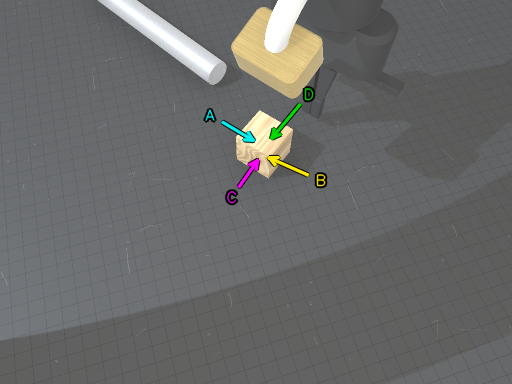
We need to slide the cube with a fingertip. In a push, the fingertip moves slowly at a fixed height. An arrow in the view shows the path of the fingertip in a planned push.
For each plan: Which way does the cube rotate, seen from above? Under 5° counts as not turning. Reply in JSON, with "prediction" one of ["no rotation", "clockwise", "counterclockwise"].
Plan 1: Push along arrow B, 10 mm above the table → {"prediction": "clockwise"}
